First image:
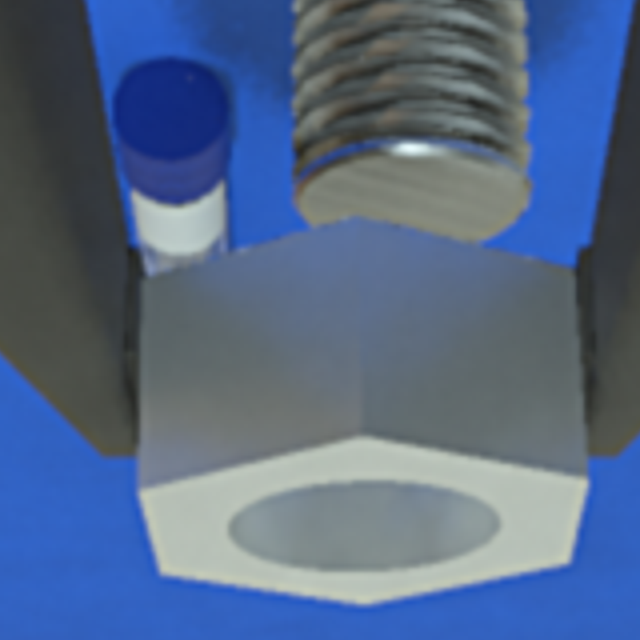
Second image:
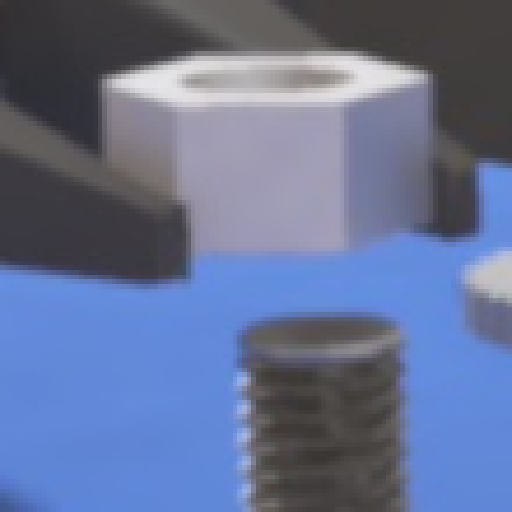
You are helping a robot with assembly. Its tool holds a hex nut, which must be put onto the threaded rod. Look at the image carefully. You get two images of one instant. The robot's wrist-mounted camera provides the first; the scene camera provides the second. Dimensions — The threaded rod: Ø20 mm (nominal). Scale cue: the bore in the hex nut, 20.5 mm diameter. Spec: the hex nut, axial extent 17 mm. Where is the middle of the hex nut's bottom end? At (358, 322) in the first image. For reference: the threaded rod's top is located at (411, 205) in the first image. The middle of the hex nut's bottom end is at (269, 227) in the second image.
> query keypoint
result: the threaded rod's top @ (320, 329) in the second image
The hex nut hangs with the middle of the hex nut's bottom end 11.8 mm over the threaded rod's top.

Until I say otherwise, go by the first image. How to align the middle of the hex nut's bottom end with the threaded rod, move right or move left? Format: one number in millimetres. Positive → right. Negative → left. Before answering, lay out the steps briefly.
Leading end at (358, 322), threaded rod at (411, 205)
Gap along the axis ≈ 11.8 mm
Pushed straight on, it lands at (358, 186)
Its miss has a component of 52.3 px left
Scale that way ≈ 12.46 px/mm
Offset = 52.3 / 12.46 = 4.2 mm
So: 4.2
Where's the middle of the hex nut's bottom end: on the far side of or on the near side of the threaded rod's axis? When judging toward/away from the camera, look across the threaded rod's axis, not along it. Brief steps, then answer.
The first image: leading end at (358, 322), threaded rod at (411, 205)
The second image: leading end at (269, 227), threaded rod at (320, 329)
Let g be the gap along the axis, d the offset away from the first image's camera, and s the offset to the right in the first image
s ≈ -4.2 mm
In the first image it looks 9.0 mm out along the axis: 0.9 g + 0.44 d + 0.01 s = 9.0
In the second image it looks 11.7 mm out along the axis: 0.97 g - 0.21 d + 0.11 s = 11.7
Solving: g = 11.8 mm, d = -3.5 mm
So: Near side
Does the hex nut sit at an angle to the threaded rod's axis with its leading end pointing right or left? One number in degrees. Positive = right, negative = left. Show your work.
Leading end at (358, 322)
10 mm back along its center line: (362, 442)
If it were straight, that would be at (358, 443)
The difference has a component of 3.3 px right
At about 13.14 px/mm, that's 3.3 / 13.14 = 0.3 mm
Its rear end leans asin(0.3 / 10) = 2° that way, so its leading end points left
So: -2
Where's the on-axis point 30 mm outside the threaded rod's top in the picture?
(414, 560)
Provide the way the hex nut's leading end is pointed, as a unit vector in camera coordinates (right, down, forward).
[-0.02, -0.92, 0.39]
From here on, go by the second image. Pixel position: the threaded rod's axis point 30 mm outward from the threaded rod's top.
(312, 70)
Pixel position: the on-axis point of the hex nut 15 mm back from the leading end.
(267, 97)
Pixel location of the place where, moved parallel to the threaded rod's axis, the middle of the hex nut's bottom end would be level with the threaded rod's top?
(272, 328)
